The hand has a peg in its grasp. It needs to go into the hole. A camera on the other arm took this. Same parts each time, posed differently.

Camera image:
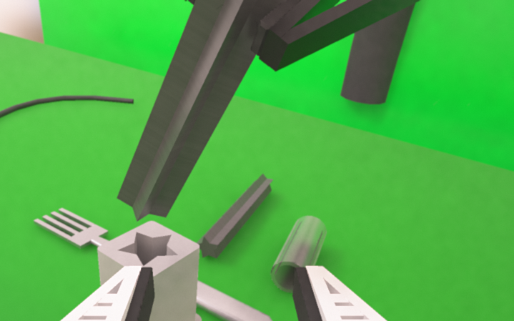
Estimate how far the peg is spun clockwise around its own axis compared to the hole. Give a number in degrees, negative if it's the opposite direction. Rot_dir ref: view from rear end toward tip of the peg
+1

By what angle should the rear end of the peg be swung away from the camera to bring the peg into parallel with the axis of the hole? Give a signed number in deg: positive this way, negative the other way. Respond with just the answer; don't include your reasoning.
+21

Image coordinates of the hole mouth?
(149, 247)

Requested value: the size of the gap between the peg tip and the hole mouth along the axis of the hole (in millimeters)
14.9

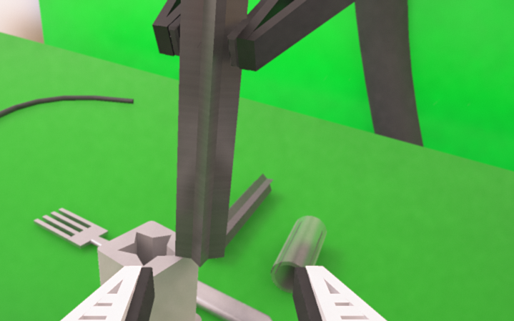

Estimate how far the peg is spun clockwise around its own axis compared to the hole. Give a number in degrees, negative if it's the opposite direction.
-6

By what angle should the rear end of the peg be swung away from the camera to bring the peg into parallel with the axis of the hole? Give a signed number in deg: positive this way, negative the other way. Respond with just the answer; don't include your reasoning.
0

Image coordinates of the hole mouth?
(149, 247)

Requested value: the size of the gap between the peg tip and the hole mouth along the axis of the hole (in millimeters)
0.7

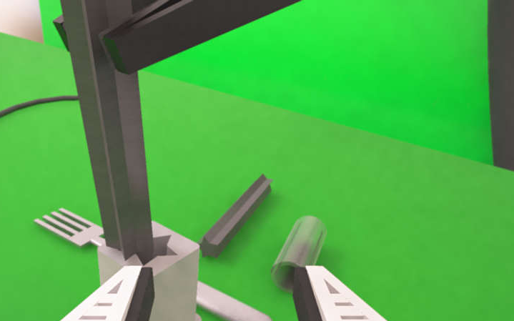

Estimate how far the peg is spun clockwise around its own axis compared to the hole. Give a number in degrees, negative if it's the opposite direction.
+4

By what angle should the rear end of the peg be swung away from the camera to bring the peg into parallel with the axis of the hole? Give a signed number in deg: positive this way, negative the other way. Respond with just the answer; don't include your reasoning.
+8

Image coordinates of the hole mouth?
(149, 247)

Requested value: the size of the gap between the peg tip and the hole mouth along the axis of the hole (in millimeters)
1.2

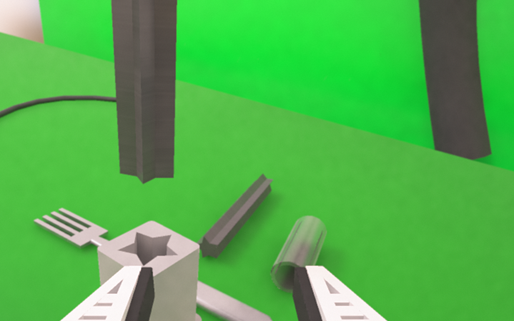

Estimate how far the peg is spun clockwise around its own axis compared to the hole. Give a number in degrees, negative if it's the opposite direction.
0

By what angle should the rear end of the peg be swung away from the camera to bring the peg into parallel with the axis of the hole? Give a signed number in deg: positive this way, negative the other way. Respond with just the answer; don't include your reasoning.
0

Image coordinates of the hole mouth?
(149, 247)

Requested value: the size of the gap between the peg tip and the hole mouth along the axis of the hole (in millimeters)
22.9

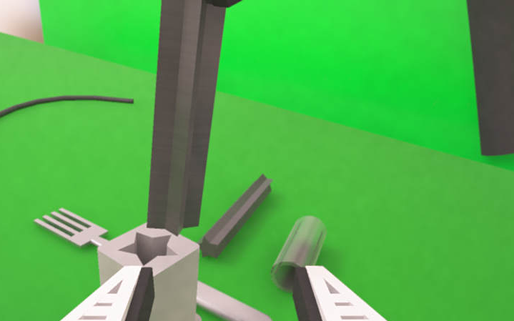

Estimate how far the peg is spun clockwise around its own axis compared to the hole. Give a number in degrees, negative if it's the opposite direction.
-20

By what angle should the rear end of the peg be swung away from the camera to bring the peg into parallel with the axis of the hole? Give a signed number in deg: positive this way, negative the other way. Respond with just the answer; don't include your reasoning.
-4

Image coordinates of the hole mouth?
(149, 247)

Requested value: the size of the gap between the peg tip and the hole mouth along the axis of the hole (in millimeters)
11.6

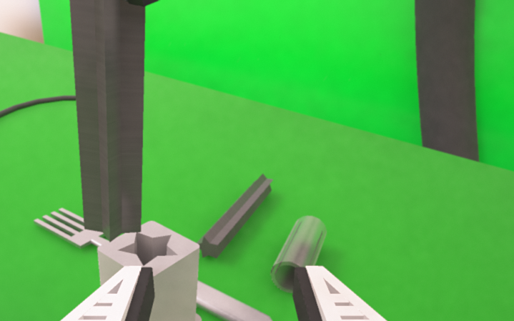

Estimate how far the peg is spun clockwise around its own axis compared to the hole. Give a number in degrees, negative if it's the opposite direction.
-7

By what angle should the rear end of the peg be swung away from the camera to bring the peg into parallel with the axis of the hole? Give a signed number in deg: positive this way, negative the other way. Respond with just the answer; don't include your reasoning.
+2

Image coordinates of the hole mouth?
(149, 247)

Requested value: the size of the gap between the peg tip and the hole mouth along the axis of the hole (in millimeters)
12.1

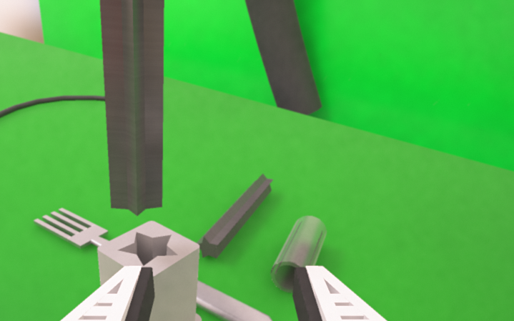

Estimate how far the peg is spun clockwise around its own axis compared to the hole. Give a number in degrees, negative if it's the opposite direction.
-13

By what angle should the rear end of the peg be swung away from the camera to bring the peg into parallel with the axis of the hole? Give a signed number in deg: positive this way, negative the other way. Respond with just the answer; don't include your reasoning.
-2

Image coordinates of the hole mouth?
(149, 247)

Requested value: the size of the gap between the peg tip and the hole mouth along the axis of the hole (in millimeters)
12.1

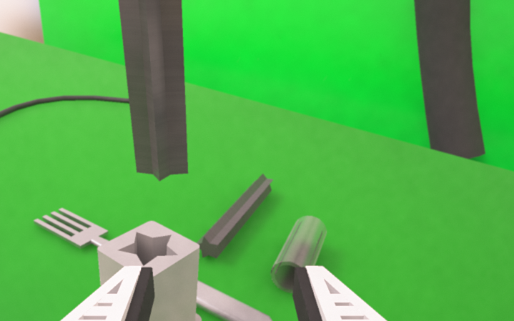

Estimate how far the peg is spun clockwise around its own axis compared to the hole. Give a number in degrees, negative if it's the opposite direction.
0

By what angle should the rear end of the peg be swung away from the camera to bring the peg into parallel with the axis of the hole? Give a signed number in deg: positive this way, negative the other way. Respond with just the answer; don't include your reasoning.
0

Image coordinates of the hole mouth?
(149, 247)

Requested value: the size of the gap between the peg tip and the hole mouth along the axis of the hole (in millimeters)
22.0
